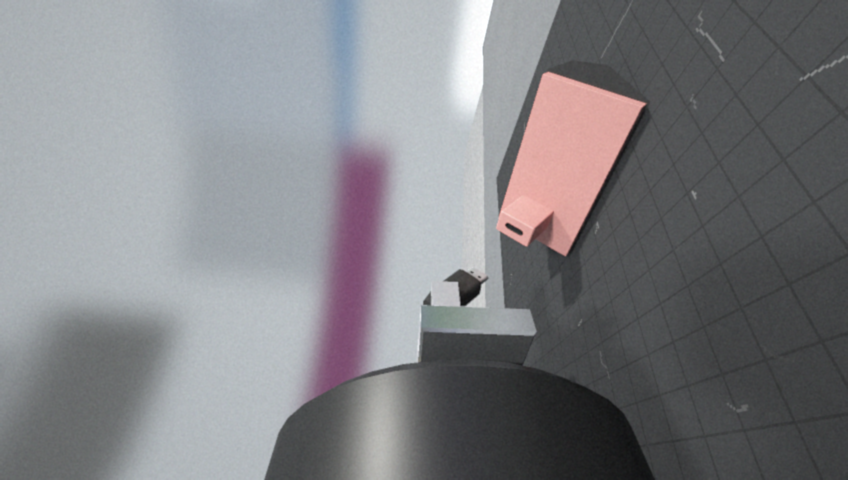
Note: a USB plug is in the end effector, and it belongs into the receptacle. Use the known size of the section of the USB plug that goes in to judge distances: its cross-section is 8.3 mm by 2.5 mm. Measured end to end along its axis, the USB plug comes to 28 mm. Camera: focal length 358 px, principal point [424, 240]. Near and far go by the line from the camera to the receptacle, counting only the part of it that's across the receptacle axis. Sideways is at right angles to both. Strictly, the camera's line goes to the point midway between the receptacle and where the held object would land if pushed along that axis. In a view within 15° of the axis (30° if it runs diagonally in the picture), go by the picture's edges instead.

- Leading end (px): [480, 272]
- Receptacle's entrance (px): [514, 229]
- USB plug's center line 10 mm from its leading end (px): [464, 285]
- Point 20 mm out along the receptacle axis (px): [487, 251]
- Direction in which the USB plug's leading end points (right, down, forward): [0.69, -0.41, 0.60]
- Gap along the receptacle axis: 24.8 mm
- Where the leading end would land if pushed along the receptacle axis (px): [512, 244]
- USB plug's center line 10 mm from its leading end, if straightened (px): [465, 286]
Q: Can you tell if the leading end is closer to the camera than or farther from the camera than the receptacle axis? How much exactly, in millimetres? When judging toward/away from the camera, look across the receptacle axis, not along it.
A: Farther, 6.5 mm
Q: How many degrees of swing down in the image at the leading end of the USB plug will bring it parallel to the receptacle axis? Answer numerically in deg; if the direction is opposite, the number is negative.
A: -2
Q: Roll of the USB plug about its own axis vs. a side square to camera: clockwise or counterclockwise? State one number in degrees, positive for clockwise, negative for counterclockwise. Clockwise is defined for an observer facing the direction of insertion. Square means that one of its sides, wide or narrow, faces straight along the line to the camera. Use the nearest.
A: -28
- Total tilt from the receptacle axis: 2°
